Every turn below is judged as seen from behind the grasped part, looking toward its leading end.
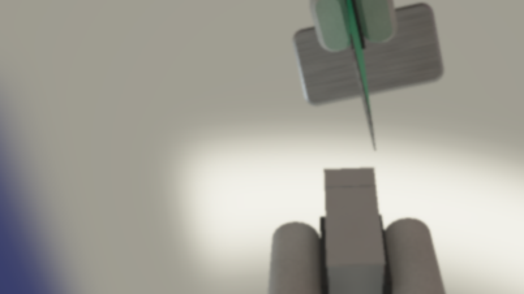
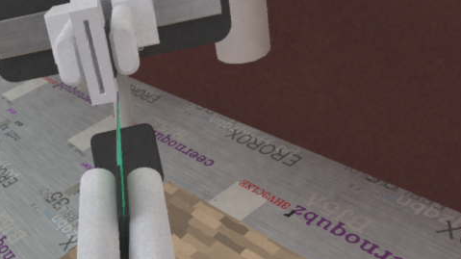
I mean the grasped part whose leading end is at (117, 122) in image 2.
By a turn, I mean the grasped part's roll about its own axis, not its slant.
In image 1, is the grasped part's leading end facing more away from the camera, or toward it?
Toward
